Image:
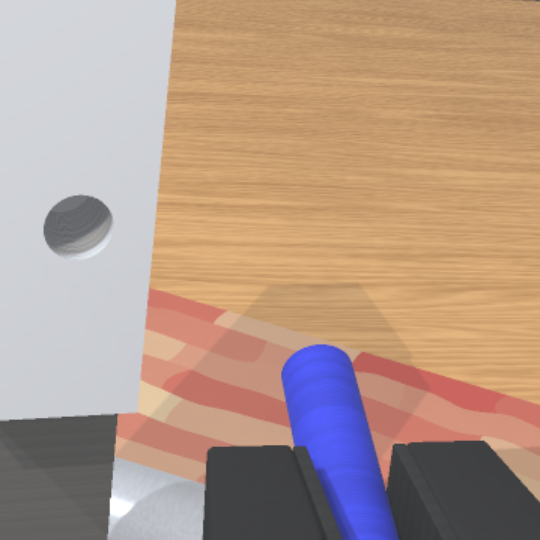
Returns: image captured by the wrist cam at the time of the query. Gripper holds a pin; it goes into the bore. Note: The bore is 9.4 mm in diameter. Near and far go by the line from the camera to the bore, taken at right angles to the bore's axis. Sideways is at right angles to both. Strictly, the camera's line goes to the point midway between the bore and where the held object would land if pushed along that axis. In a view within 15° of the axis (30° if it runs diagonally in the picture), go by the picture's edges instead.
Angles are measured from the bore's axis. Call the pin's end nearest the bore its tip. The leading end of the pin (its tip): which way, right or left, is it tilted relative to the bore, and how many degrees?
Right, 12°
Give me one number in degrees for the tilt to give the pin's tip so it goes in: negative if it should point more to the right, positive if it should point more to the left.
+12°
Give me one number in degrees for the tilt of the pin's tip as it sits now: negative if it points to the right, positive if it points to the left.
-12°
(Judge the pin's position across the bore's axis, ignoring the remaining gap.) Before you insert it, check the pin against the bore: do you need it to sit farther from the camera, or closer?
Closer
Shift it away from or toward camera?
Toward
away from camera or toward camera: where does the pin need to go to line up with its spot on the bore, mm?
toward camera, 22 mm
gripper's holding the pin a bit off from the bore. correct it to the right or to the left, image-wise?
to the left
